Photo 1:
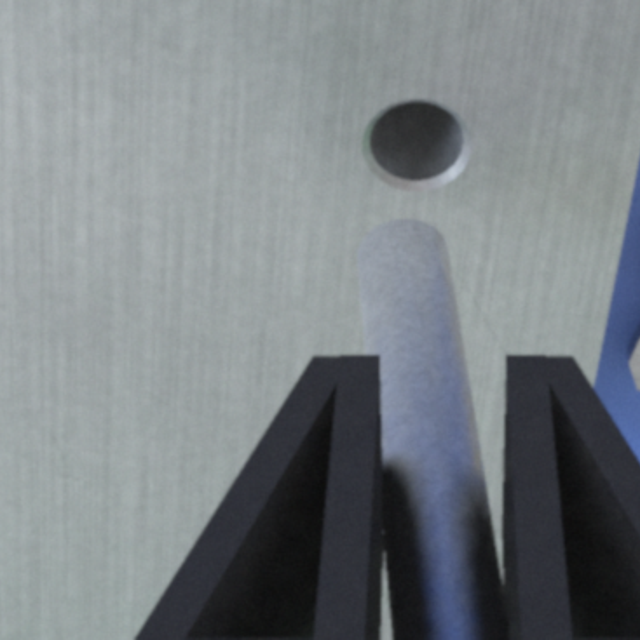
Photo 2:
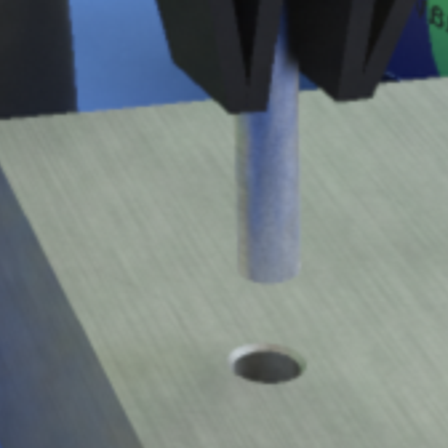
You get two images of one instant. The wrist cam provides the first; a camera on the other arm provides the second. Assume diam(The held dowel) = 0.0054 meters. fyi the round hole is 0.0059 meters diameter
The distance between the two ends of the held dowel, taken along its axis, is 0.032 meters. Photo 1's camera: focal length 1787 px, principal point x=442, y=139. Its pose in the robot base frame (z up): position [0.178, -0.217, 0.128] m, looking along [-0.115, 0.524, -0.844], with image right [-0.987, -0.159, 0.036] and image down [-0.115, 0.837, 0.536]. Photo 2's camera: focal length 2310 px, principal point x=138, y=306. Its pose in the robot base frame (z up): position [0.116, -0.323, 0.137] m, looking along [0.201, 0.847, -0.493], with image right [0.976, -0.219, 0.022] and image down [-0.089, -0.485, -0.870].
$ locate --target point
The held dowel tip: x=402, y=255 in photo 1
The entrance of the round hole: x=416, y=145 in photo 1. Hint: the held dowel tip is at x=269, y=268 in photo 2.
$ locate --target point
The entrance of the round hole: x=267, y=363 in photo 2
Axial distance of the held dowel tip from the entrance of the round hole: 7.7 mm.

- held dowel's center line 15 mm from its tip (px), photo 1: x=424, y=429
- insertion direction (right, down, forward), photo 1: [-0.04, -0.54, 0.84]
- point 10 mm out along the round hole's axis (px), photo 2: x=272, y=261
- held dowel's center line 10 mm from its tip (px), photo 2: x=267, y=164
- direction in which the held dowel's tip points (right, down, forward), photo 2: [0.04, 0.87, 0.49]
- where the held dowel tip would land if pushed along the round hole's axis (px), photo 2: x=264, y=345
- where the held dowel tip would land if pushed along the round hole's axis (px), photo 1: x=400, y=183
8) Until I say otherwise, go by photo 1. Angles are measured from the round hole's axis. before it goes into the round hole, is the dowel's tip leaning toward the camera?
yes
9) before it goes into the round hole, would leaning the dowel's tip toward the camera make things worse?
yes
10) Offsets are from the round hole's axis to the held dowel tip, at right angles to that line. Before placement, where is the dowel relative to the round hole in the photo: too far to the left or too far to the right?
It's too far to the left.
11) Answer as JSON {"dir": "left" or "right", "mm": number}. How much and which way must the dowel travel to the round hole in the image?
{"dir": "right", "mm": 1.1}
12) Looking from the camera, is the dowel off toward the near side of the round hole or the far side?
Far side
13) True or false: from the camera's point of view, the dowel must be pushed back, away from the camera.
False
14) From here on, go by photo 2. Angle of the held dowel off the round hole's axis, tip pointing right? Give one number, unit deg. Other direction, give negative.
+4
